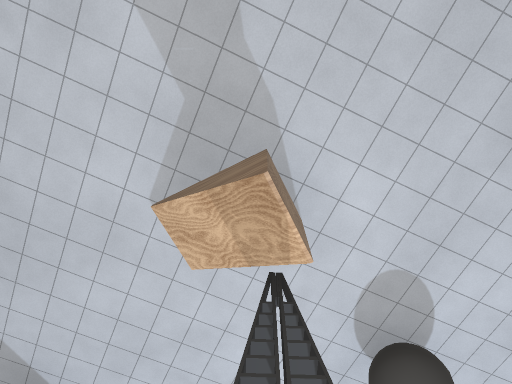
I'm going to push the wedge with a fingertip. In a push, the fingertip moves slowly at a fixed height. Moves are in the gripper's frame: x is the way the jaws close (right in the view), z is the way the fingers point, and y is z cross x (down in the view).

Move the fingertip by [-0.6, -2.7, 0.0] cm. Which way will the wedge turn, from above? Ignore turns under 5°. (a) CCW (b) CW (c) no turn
a
